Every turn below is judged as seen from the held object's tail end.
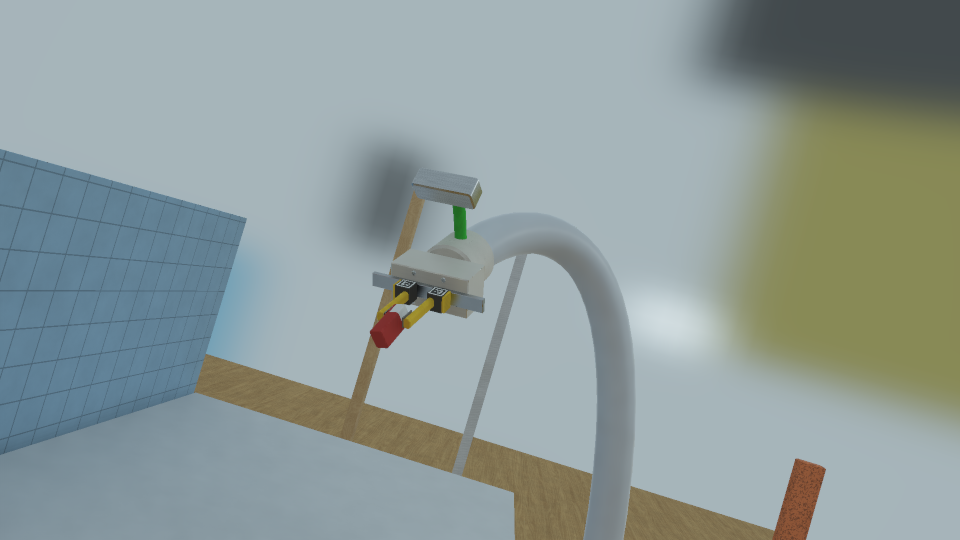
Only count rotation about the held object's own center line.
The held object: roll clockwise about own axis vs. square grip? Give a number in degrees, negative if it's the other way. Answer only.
17
